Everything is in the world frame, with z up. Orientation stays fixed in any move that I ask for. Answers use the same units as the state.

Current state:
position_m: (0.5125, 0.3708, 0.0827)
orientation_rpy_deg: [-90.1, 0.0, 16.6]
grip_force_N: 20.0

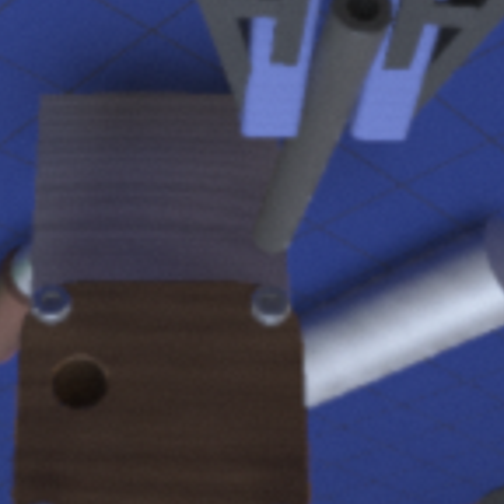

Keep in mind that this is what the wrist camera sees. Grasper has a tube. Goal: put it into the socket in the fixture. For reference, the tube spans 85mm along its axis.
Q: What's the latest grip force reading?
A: 20.0 N
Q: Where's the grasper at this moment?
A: (0.5125, 0.3708, 0.0827)
